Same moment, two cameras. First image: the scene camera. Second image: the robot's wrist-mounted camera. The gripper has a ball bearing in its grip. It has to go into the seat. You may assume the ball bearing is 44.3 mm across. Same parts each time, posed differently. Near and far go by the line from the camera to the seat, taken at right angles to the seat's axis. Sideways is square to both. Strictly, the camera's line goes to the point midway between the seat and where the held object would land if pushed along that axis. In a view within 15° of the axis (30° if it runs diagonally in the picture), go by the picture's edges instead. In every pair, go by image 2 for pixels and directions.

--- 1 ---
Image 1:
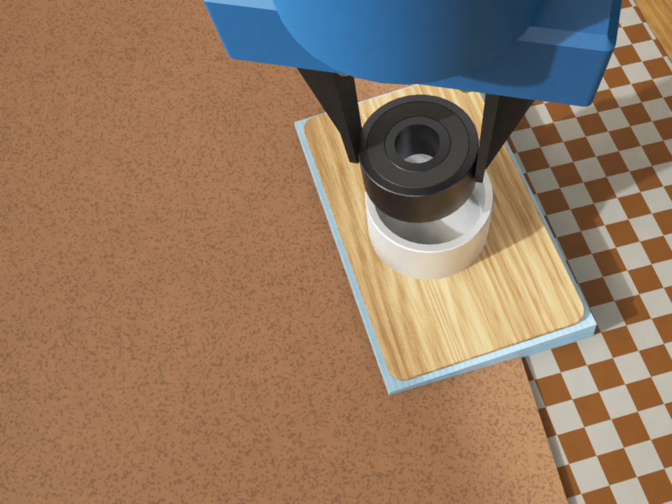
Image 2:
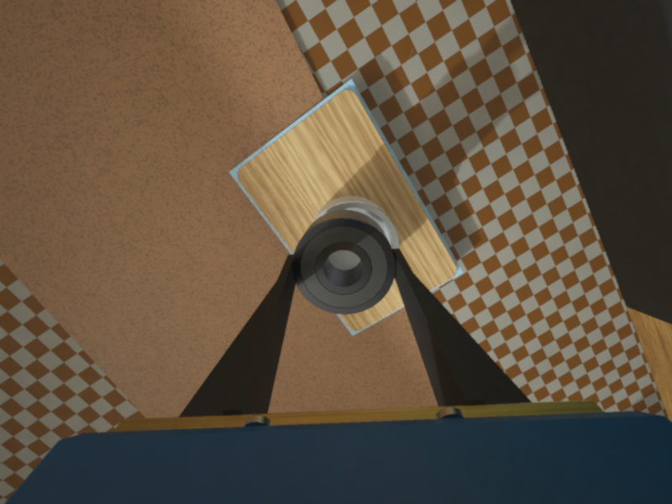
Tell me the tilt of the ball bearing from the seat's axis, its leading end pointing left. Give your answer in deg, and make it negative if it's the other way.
-3
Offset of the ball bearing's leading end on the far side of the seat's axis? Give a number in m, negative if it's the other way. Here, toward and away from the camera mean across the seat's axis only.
-0.0019
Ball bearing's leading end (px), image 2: (344, 254)
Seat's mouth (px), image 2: (352, 249)
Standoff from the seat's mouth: 0.0132 m

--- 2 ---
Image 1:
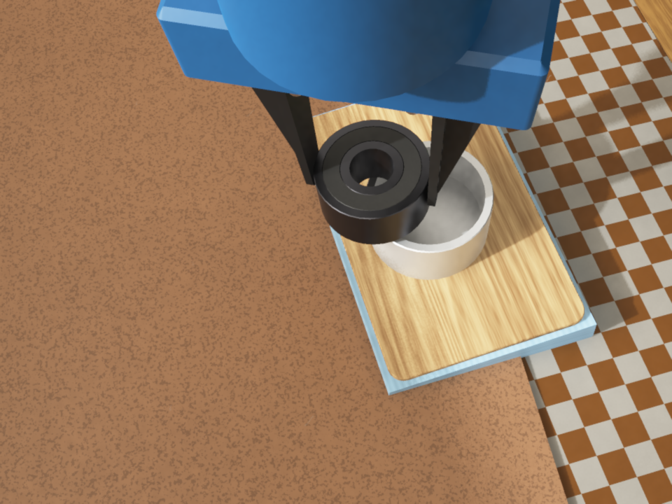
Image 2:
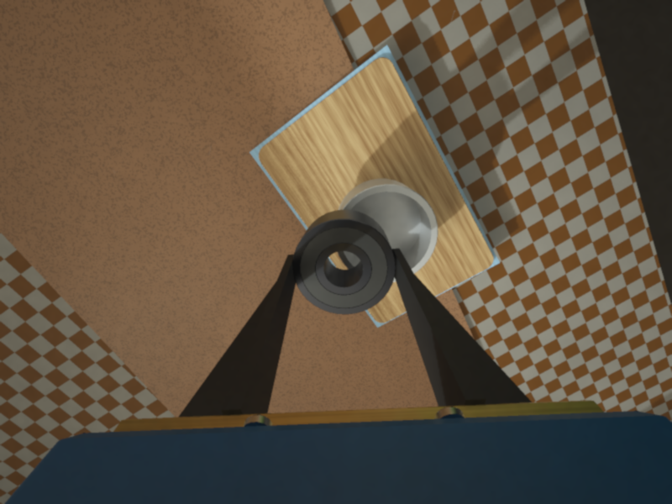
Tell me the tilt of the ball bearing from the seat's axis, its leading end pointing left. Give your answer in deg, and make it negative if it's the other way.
-1
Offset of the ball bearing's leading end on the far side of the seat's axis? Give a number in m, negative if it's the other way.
0.0029
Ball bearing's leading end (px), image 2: (344, 253)
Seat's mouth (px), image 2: (385, 237)
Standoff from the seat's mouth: 0.0040 m

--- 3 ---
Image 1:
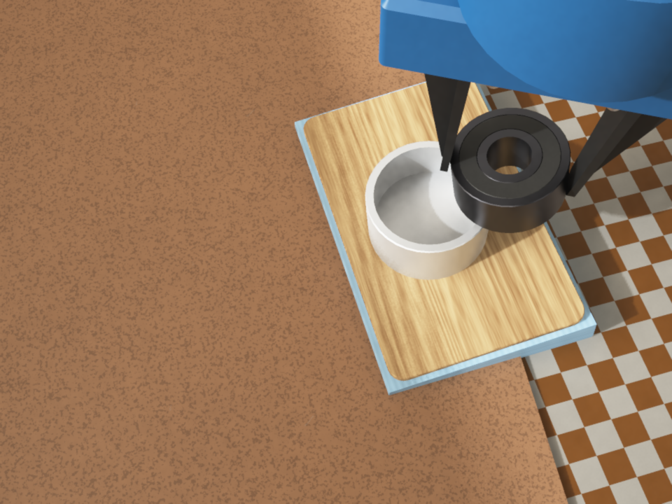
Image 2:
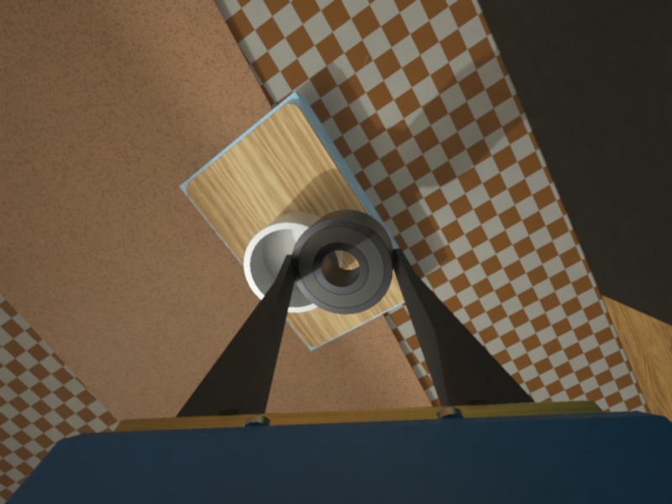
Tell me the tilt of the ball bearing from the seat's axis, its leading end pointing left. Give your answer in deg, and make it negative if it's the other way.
-6
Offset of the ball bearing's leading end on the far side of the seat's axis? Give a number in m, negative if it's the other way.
-0.0212
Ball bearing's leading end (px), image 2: (347, 253)
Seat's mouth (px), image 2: (290, 270)
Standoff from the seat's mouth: 0.0026 m

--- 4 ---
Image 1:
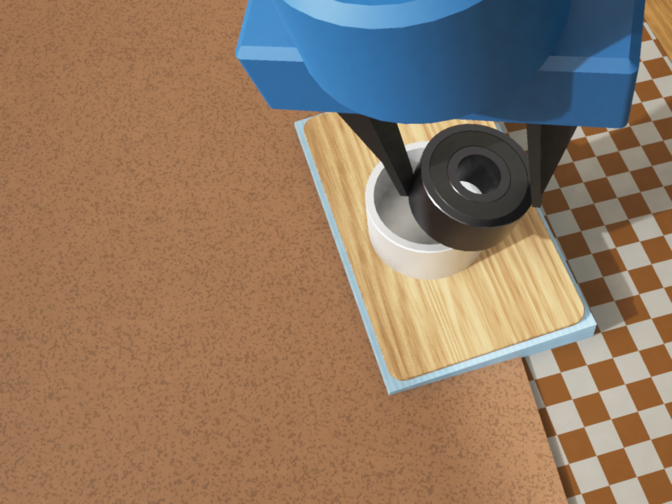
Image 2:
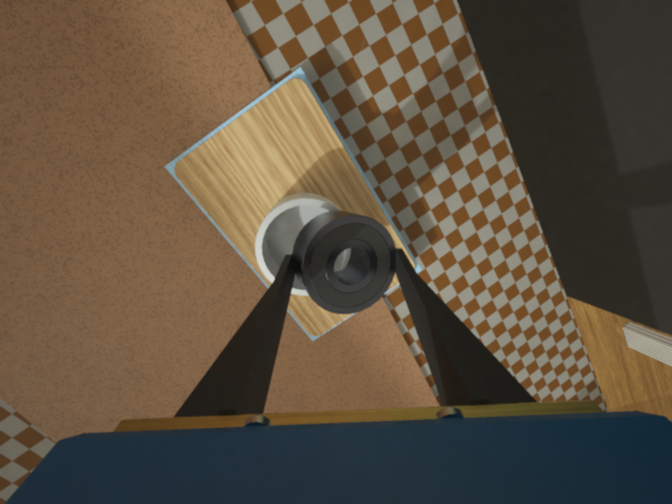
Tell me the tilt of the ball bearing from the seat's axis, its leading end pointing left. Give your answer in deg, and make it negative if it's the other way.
13
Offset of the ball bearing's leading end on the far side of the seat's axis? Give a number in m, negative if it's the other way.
0.0053
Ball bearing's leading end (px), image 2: (336, 255)
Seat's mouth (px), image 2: (307, 249)
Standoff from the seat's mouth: 0.0050 m

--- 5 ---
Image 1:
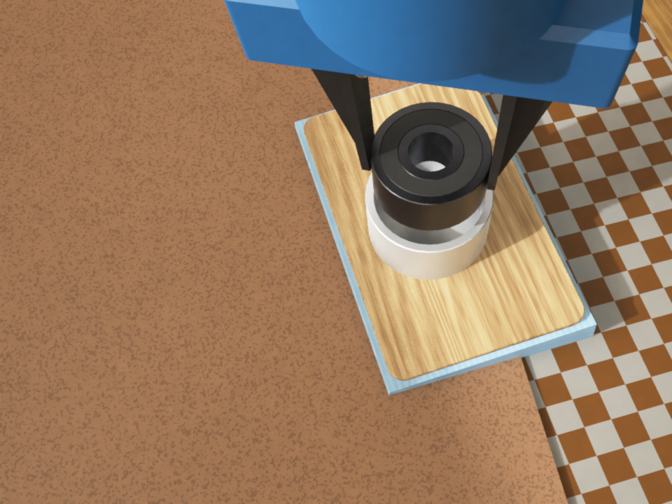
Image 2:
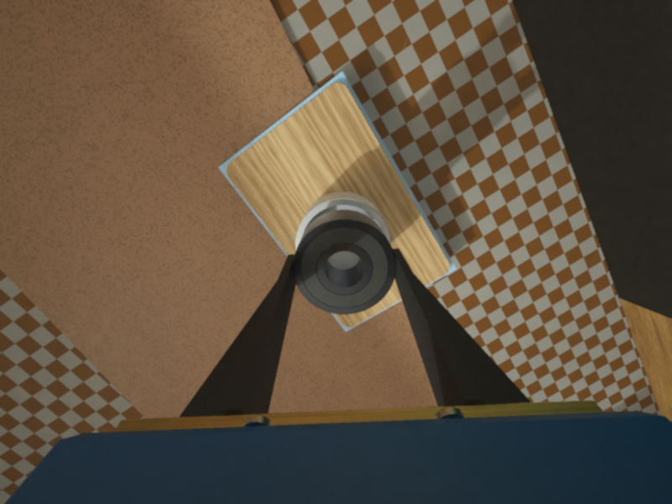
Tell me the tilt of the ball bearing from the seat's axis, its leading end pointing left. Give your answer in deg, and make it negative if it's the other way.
0
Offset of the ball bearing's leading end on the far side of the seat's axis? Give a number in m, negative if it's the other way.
0.0000
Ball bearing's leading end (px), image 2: (343, 253)
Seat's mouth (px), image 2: (343, 246)
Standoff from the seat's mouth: 0.0117 m

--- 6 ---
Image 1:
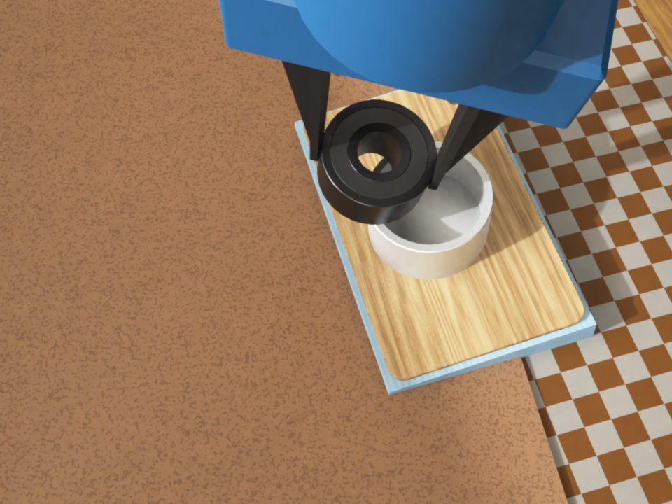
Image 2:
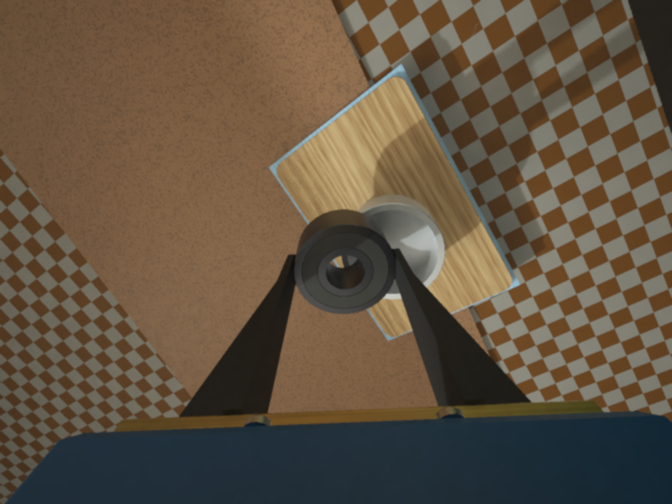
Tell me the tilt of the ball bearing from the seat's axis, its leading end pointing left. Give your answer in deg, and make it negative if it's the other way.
13
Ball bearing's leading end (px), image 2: (342, 252)
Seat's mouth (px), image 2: (391, 254)
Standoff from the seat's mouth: 0.0053 m
